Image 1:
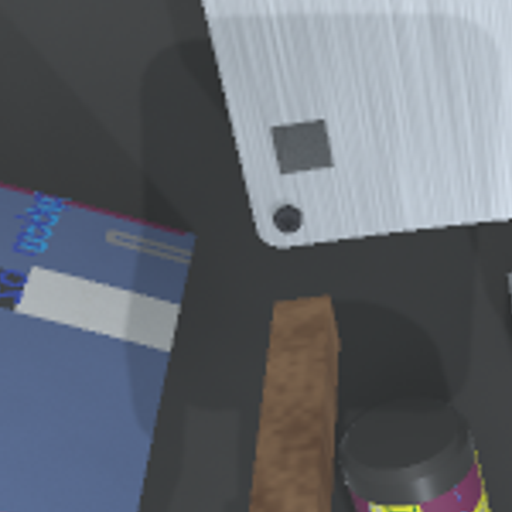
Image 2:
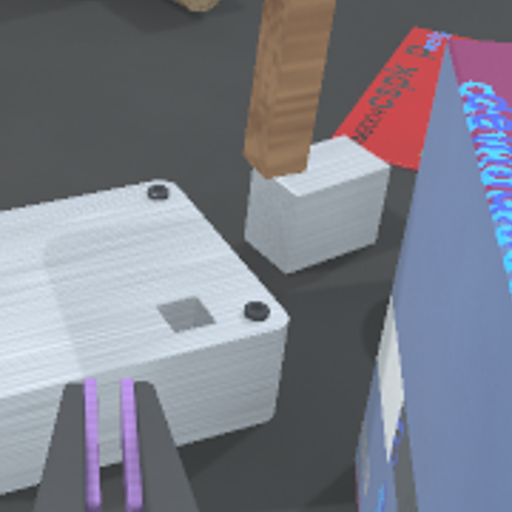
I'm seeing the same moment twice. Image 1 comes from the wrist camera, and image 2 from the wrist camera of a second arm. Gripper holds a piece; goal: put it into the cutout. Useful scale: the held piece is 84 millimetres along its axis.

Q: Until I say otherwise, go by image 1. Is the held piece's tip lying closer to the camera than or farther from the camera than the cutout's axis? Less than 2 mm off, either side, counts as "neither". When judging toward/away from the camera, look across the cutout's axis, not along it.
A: farther
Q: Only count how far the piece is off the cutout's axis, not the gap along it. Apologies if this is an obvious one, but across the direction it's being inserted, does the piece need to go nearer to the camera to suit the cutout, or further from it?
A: nearer
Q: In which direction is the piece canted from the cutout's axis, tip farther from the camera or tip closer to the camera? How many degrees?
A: closer, 1°
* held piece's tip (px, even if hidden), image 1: (307, 319)
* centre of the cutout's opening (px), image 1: (302, 147)
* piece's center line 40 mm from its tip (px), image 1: (292, 499)
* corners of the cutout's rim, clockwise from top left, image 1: (270, 127), (324, 119), (333, 166), (280, 174)
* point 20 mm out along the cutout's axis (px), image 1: (296, 203)
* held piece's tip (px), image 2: (273, 165)
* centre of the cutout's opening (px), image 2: (185, 313)
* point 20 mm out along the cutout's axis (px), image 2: (194, 225)
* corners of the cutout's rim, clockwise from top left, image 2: (155, 305), (196, 296), (216, 322), (175, 332)
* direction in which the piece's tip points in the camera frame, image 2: [-0.02, 0.80, 0.60]
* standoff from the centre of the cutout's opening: 29.7 mm
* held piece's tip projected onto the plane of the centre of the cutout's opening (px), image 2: (255, 299)
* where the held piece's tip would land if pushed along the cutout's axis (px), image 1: (314, 224)
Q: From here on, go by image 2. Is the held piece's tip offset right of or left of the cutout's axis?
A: right
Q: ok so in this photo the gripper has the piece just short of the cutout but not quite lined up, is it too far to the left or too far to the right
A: too far to the right
